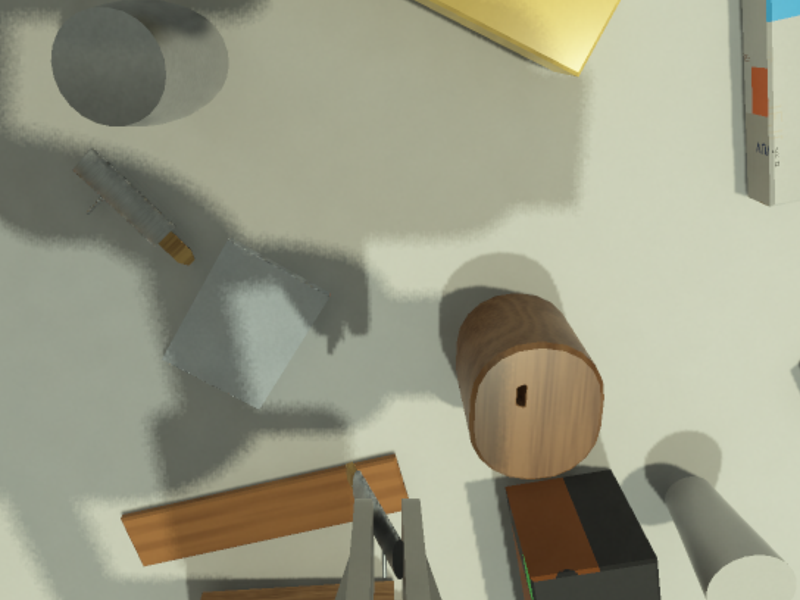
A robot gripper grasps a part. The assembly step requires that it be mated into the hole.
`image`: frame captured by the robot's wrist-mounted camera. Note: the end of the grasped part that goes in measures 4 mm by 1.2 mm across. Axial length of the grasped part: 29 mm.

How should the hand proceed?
Tilt the part's back end 19° left and 5° to the far side, pivoting on its tip. Shift the part 33.4 mm right and 8.7 mm to the near side. Then push it straight in.
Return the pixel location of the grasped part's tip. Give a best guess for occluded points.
[347, 467]
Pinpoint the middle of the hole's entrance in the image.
[521, 396]
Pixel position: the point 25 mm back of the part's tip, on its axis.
[390, 544]
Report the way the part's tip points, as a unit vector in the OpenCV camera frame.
[-0.30, -0.20, 0.93]
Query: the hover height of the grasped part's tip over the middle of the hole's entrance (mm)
3.4 mm
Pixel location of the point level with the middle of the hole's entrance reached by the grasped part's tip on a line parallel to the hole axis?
[348, 456]
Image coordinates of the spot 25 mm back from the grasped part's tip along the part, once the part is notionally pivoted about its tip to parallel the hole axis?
[339, 568]
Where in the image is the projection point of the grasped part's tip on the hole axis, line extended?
[525, 405]
